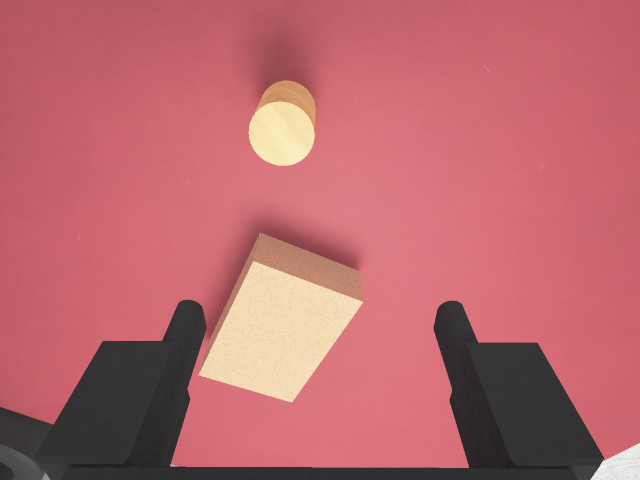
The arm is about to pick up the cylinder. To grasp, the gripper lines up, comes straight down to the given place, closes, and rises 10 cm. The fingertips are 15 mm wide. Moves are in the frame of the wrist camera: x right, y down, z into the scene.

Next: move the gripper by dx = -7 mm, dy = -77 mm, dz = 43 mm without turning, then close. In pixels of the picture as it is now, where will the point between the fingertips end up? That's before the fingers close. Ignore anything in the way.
[302, 109]

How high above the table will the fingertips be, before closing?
41 mm

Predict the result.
The fingers miss it, and close on air.
